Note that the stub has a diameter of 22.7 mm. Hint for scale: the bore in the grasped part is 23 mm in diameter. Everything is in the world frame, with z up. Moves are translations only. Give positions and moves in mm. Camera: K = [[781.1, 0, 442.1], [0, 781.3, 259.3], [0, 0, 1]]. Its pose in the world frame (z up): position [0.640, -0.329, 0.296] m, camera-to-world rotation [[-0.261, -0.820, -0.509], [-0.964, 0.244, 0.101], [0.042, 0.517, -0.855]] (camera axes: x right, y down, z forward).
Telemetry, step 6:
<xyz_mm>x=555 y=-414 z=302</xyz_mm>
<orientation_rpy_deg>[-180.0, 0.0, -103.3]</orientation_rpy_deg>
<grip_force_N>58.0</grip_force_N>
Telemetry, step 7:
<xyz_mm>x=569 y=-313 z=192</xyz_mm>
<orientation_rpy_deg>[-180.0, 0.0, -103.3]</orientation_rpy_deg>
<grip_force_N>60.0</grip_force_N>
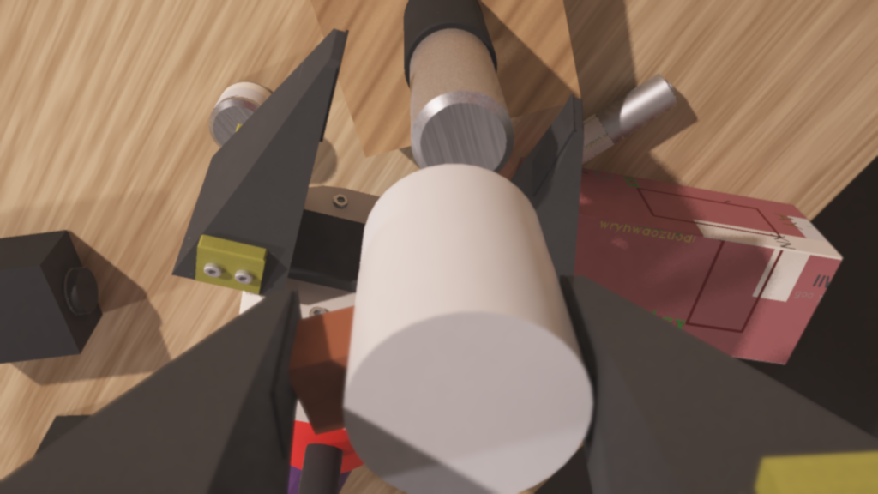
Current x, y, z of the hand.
x=569 y=-313 z=192
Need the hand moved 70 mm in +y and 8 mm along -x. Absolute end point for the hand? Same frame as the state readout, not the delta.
x=561 y=-243 z=192
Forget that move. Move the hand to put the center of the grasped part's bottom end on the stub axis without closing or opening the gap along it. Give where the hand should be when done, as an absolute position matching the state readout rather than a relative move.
x=573 y=-318 z=192
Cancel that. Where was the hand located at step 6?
x=555 y=-414 z=302
